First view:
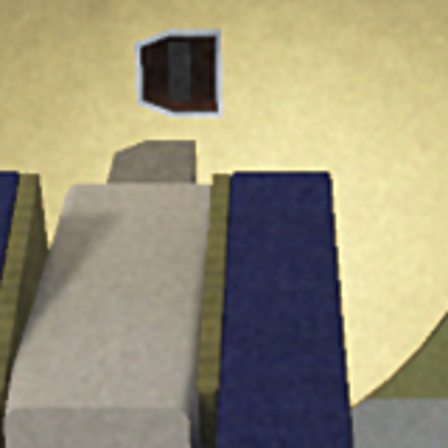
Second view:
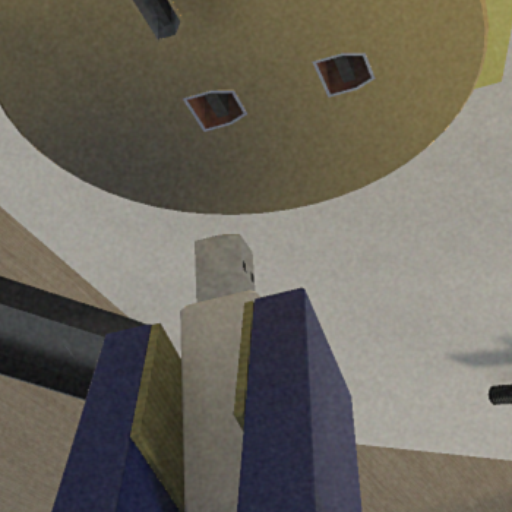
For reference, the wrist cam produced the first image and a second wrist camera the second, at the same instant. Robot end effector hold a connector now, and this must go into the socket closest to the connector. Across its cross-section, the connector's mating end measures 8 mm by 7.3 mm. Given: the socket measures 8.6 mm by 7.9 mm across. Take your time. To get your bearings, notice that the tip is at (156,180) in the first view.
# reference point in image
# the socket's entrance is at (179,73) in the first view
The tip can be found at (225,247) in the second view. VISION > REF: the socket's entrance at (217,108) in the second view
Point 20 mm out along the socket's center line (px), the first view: (164,144)
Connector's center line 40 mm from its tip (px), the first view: (112,402)
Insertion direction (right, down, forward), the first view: [0.00, -0.36, 0.93]
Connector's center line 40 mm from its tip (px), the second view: (237,483)
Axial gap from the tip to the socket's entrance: 29.1 mm
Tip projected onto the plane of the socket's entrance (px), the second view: (217,109)
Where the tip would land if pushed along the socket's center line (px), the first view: (179,72)
